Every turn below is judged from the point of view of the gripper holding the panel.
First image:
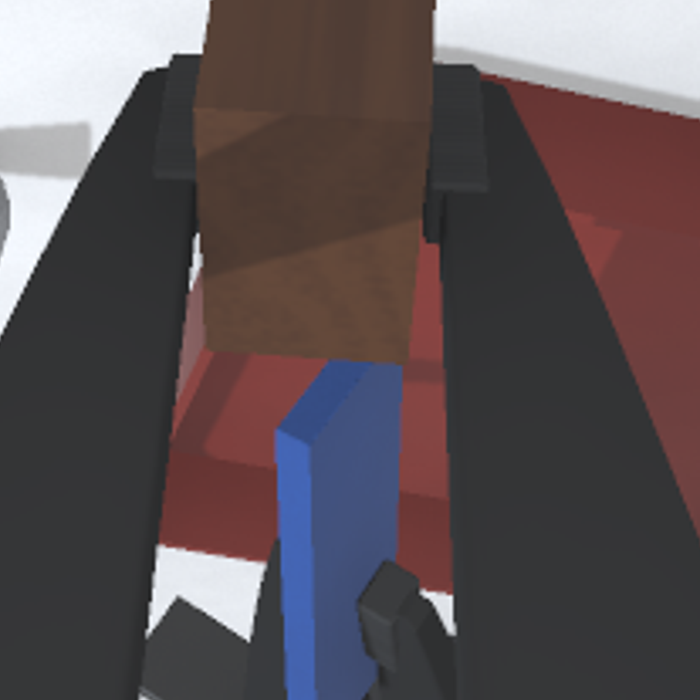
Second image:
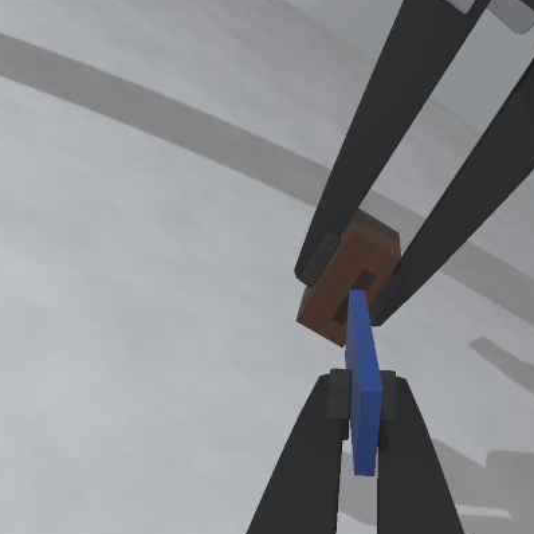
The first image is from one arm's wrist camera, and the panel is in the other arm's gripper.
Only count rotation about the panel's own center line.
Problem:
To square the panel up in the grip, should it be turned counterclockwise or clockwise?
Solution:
counterclockwise
